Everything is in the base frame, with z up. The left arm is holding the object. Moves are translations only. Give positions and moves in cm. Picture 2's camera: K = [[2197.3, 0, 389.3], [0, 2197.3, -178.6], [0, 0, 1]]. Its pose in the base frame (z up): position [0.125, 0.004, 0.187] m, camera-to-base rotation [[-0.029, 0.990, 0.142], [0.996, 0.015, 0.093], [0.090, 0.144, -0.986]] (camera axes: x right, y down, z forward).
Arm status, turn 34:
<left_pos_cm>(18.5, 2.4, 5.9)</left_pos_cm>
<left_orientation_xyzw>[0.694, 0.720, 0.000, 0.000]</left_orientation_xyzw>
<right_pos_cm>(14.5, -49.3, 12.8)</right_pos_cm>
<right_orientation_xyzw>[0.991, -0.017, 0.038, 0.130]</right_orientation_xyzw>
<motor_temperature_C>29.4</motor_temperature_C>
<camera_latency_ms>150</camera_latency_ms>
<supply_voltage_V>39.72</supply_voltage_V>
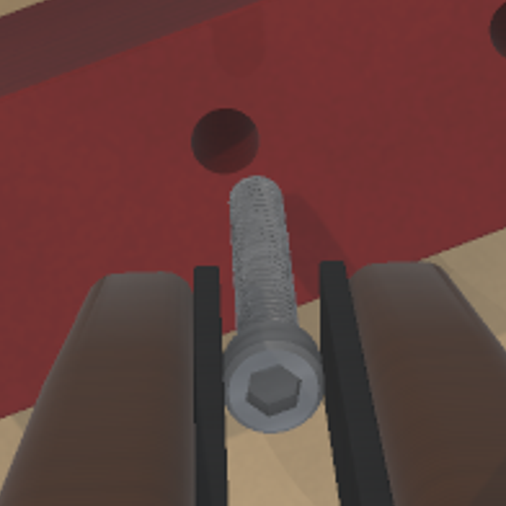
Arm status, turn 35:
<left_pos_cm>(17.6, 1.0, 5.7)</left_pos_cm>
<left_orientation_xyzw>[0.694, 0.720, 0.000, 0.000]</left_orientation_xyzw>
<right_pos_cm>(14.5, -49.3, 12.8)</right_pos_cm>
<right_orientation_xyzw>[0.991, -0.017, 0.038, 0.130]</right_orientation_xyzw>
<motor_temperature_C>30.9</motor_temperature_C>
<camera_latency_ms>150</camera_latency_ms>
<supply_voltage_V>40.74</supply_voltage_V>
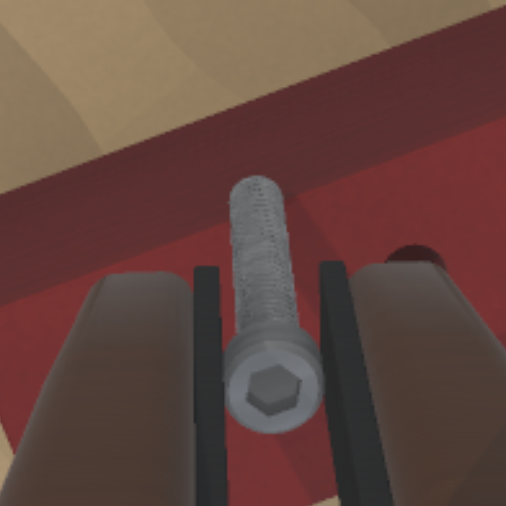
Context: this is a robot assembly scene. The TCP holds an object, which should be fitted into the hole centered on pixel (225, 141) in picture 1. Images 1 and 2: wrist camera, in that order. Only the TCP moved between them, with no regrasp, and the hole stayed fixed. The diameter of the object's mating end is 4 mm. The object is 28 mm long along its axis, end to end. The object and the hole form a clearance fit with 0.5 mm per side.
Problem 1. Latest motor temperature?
30.9 C
